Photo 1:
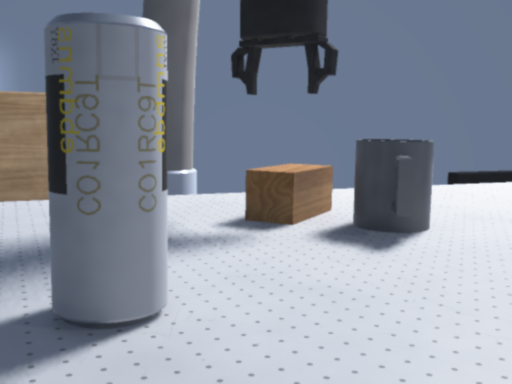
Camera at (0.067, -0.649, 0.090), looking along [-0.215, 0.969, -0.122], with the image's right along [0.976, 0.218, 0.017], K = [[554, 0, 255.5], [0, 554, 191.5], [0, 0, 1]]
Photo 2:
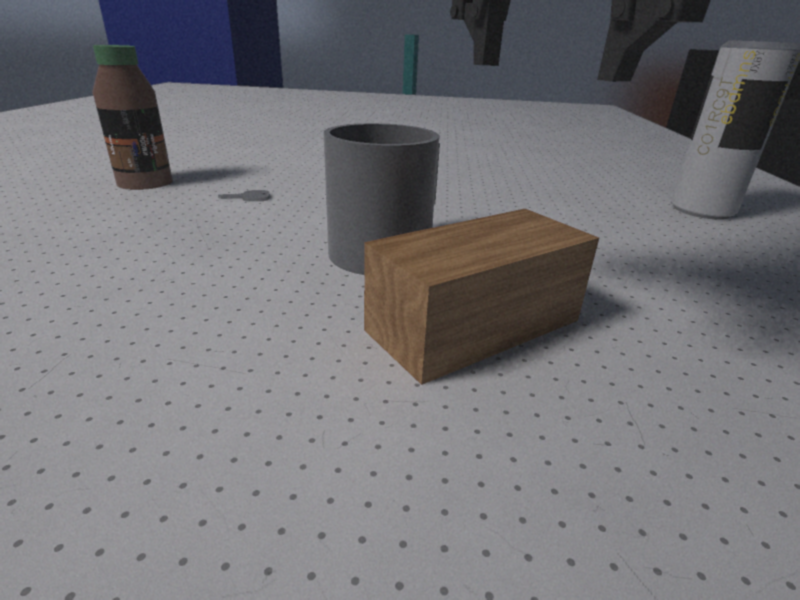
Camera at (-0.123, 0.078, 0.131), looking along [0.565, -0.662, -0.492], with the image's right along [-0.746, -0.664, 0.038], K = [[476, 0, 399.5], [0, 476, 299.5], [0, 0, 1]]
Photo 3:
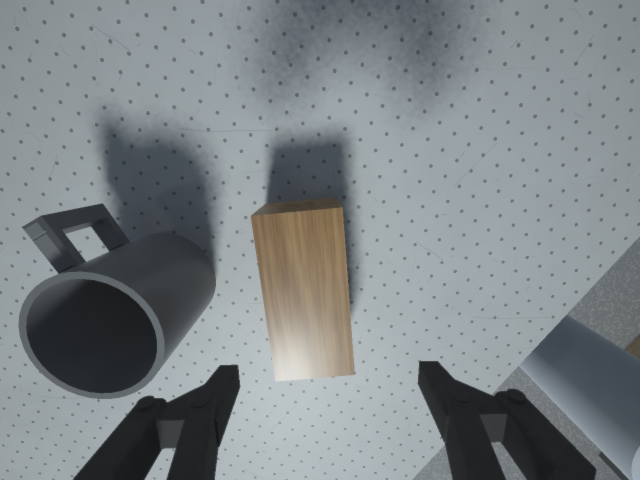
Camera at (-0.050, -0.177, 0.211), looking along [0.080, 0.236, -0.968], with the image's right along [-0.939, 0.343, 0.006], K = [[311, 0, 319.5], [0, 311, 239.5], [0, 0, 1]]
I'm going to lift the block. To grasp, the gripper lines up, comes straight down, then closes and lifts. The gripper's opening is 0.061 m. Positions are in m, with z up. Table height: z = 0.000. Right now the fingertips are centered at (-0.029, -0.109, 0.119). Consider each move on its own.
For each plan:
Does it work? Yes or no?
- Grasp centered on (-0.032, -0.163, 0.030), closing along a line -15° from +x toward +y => No
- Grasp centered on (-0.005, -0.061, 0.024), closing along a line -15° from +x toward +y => Yes
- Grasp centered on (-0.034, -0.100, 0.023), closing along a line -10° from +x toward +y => No
